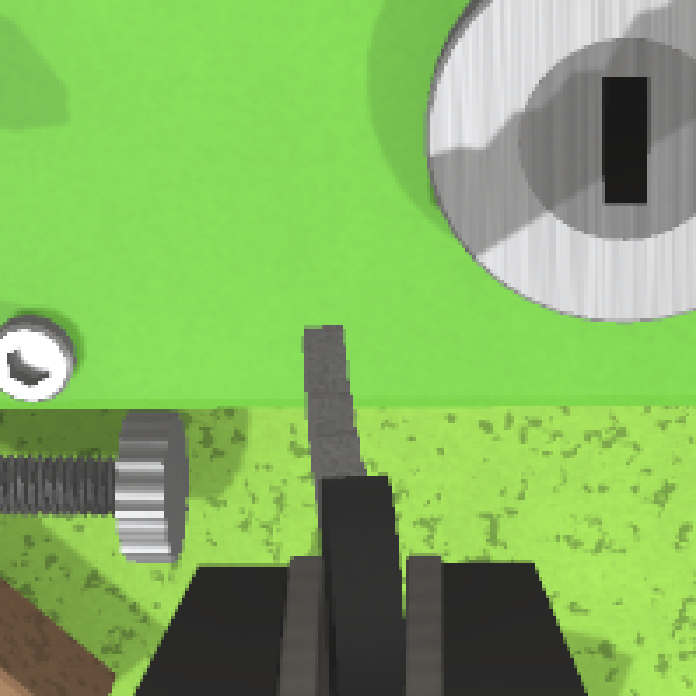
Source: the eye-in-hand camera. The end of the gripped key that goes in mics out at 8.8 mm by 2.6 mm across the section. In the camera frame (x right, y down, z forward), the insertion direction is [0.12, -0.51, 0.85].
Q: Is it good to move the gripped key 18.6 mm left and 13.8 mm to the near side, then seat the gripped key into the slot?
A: No. That move goes the wrong way. Swing the gripped key's back end 9° left and 4° to the far side, pivoting on its tip. Move the gripped key 18.6 mm right and 13.8 mm to the near side. Then guide it straight in.
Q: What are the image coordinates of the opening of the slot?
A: [625, 141]
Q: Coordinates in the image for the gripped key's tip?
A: [322, 359]
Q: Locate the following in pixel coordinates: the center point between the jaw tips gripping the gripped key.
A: [367, 625]
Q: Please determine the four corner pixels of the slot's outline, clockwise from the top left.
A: [602, 77], [648, 76], [647, 203], [602, 204]
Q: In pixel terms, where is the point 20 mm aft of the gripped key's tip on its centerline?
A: [340, 484]
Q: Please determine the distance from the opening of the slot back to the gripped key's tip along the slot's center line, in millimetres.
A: 12.1
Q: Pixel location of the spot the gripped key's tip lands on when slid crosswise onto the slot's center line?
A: [623, 207]
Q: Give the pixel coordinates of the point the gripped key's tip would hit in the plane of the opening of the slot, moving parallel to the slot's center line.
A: [339, 287]
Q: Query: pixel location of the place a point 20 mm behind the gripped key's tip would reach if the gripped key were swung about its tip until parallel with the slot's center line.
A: [289, 496]
